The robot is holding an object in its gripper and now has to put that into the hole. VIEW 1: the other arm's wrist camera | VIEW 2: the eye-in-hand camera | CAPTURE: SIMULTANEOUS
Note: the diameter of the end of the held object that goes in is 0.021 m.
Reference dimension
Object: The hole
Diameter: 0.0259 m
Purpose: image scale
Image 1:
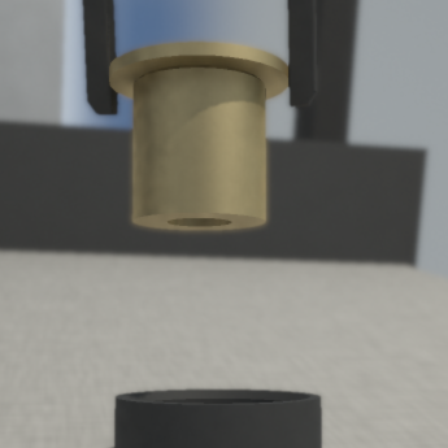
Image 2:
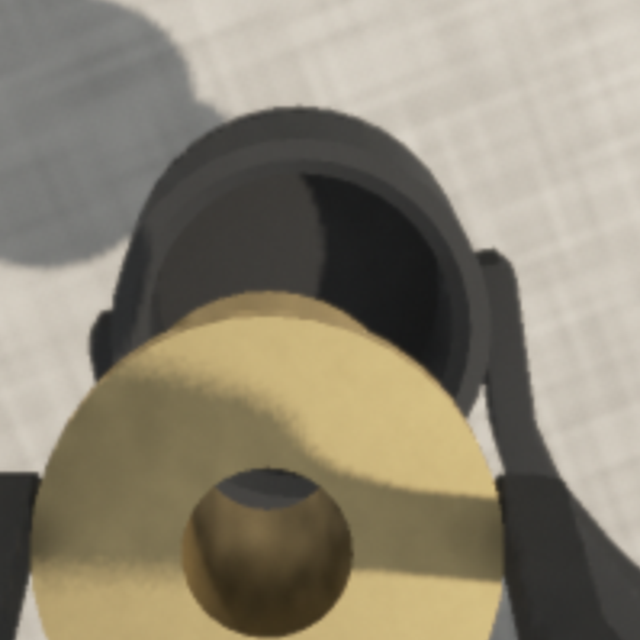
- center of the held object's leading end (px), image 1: x=199, y=222
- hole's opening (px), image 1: x=218, y=395
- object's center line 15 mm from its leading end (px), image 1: x=199, y=127
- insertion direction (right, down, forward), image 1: [0.00, 1.00, -0.05]
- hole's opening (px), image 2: x=300, y=329
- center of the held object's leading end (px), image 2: x=267, y=438
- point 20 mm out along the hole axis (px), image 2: x=304, y=391
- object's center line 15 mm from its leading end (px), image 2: x=267, y=505
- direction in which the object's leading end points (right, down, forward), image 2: [0.00, -0.04, 1.00]
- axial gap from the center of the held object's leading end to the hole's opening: 27.1 mm
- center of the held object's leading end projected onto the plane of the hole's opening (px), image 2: x=267, y=346
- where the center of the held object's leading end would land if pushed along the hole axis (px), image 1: x=199, y=396
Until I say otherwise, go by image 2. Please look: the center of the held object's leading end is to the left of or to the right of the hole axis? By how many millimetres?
left, 2.8 mm
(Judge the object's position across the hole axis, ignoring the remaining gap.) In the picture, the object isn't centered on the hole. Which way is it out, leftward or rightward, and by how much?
Leftward, 2.8 mm
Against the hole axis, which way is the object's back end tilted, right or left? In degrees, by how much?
0.0°
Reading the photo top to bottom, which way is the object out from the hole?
Toward the bottom
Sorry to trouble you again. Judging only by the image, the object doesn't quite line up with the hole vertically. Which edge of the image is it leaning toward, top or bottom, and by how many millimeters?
Bottom, 1.4 mm
